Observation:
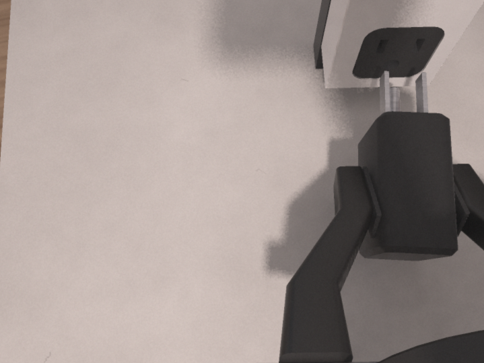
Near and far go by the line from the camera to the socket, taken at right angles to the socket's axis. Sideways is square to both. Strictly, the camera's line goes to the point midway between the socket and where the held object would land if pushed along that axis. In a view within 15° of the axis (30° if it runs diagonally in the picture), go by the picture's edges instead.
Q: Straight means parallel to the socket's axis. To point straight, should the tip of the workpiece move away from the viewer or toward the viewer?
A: away
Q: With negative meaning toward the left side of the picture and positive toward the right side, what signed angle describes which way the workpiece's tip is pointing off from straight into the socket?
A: +6°
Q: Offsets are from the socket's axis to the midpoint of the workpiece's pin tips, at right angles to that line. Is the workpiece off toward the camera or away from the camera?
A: away from the camera
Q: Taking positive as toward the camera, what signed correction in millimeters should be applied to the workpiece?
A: +2.1 mm
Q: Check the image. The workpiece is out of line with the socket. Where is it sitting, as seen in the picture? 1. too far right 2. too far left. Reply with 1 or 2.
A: 2
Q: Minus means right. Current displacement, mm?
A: 0.8 mm
